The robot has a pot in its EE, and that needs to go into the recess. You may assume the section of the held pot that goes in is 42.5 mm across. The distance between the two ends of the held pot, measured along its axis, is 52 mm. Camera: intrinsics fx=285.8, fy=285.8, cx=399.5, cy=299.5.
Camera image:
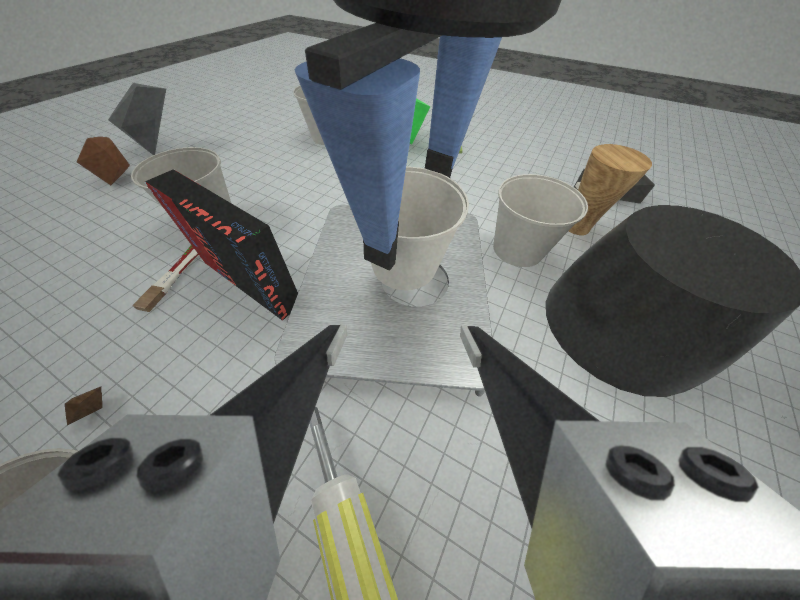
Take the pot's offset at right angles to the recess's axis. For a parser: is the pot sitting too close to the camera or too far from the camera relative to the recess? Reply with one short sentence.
It is too far from the camera.
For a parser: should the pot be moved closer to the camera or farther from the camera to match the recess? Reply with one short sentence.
It should be moved closer to the camera.
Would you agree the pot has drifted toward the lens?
No
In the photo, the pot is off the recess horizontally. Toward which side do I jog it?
The right side
